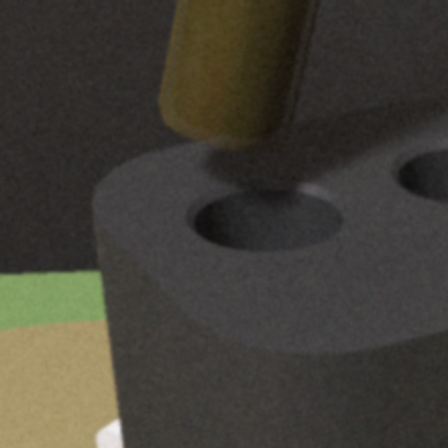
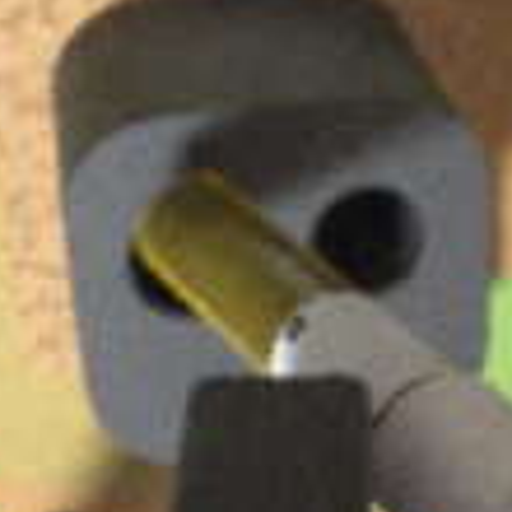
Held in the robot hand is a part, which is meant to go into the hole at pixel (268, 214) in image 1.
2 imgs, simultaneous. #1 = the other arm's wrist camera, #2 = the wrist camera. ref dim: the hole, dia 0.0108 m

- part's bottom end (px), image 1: [222, 130]
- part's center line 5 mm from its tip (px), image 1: [236, 66]
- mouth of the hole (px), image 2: [190, 262]
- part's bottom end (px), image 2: [182, 217]
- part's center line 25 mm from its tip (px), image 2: [304, 327]
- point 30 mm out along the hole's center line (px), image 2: [225, 419]
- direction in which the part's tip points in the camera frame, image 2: [-0.44, -0.45, 0.78]
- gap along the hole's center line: 4.2 mm
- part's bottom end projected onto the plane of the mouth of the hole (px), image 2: [178, 199]
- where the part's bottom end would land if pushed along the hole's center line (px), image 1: [226, 182]
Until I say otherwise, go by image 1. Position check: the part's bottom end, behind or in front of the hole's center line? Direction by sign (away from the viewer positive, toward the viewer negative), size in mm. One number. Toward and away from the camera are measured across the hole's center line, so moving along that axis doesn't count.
5.5
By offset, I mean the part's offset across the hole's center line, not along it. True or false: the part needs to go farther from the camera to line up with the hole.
False
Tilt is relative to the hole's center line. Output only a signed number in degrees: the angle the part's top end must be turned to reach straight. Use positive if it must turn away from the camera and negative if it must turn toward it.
-7
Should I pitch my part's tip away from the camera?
Yes.
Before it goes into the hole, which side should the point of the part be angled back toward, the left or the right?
It should be angled back toward the right.
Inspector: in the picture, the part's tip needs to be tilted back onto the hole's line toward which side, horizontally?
Right
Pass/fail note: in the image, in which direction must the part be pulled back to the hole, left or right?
Right
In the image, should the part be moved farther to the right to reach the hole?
Yes
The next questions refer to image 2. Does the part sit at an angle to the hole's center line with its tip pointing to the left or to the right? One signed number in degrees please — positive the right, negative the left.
-17
